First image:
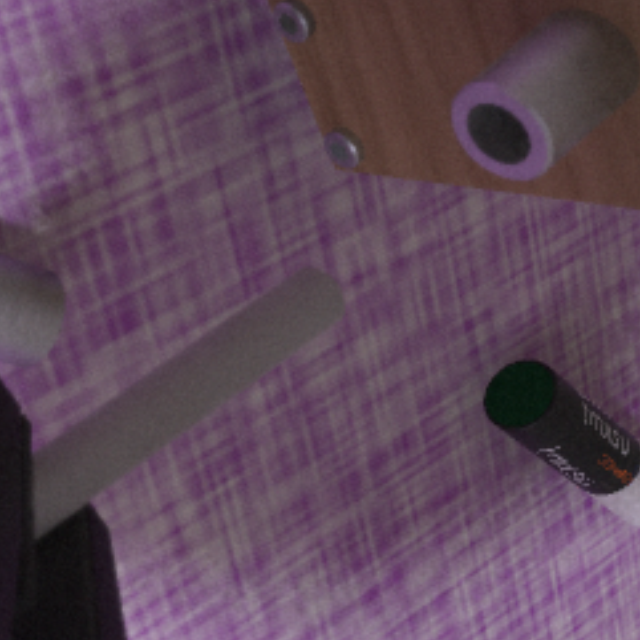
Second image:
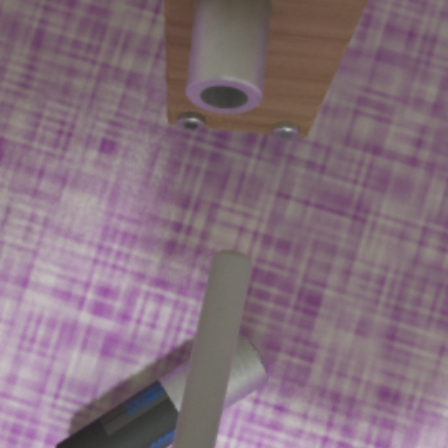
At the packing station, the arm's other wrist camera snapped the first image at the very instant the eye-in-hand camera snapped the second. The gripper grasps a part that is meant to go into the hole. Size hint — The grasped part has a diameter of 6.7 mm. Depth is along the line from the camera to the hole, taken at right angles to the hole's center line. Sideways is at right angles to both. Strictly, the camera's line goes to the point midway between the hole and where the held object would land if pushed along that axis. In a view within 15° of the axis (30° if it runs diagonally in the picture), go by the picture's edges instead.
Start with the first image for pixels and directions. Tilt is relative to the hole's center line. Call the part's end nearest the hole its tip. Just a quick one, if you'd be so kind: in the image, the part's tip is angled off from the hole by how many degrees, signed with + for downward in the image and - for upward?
+4.7°

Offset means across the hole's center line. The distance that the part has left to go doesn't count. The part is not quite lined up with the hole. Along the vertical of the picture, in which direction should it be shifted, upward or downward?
Upward

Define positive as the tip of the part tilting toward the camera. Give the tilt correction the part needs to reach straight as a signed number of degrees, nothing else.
3.4

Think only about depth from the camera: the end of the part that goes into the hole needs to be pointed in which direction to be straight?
Toward the camera

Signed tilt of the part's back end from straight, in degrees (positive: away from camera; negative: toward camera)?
-3.4°

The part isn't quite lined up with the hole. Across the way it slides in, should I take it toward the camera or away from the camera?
toward

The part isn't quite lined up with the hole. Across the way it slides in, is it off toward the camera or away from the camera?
away
